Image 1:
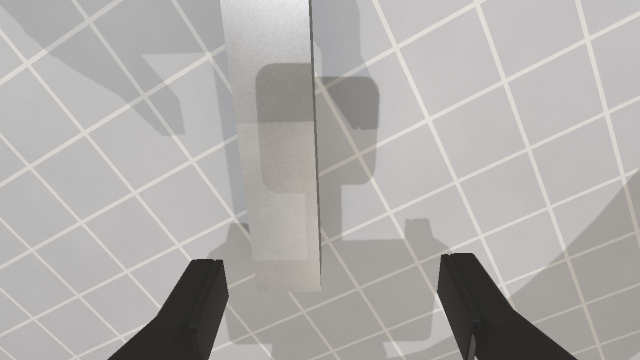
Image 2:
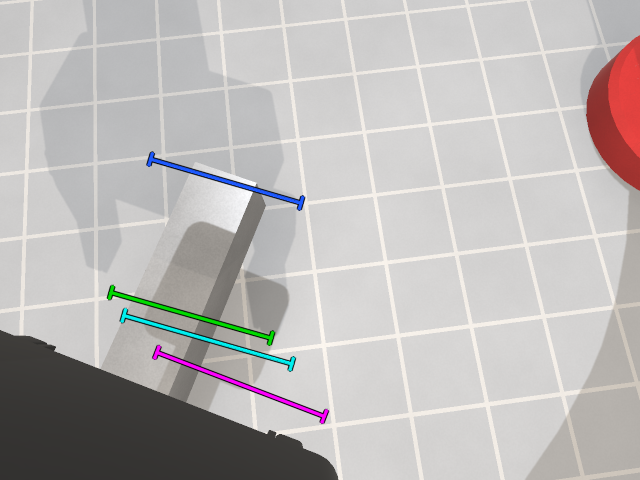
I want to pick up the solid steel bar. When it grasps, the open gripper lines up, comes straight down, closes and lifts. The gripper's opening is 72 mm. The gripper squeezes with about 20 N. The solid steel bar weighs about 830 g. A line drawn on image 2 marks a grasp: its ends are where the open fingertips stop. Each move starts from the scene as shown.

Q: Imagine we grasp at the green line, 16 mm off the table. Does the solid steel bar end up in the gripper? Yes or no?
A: Yes

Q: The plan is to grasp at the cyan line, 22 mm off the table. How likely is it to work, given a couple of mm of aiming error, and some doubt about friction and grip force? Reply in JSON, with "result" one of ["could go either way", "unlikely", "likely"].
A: {"result": "likely"}
